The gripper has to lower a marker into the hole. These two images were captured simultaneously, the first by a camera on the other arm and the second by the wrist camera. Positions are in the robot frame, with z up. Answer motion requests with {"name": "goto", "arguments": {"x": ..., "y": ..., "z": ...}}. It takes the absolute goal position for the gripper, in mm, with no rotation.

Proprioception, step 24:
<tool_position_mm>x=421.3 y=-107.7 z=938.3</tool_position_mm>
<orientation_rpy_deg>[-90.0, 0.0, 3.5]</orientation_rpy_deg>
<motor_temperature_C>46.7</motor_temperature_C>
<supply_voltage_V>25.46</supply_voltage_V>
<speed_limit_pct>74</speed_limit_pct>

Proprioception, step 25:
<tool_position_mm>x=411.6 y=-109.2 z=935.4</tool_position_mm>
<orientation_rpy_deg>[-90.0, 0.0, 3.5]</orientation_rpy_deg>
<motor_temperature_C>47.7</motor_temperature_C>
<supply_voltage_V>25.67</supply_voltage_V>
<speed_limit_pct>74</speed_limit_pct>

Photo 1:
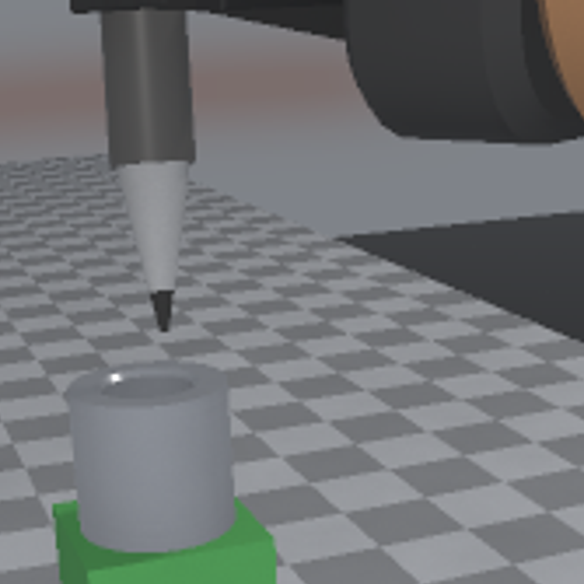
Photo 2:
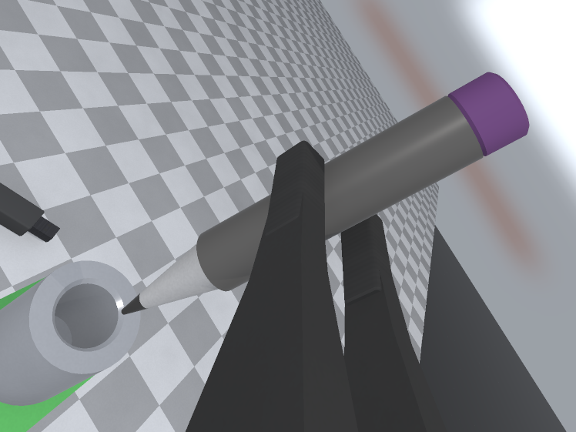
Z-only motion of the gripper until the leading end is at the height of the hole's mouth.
{"name": "goto", "arguments": {"x": 411.6, "y": -109.2, "z": 925.2}}
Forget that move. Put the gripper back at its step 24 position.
{"name": "goto", "arguments": {"x": 421.3, "y": -107.7, "z": 938.3}}
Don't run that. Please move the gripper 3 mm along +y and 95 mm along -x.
{"name": "goto", "arguments": {"x": 316.6, "y": -106.2, "z": 935.4}}
